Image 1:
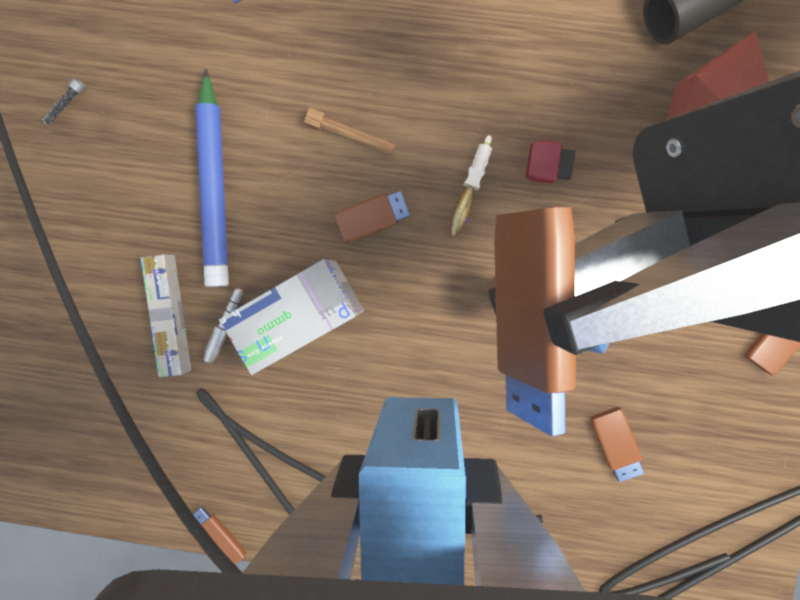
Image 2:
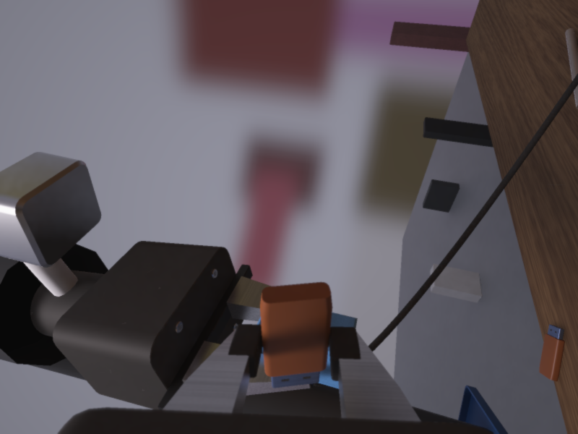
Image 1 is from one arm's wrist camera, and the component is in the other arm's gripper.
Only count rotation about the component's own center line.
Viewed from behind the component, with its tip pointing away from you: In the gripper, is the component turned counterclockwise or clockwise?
Counterclockwise

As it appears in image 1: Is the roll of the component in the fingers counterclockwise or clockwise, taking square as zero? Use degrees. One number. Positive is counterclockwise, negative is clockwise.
+10.3

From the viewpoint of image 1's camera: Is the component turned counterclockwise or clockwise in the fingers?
Counterclockwise

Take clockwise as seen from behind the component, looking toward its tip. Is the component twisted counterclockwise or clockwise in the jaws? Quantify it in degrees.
Counterclockwise, 10.3°
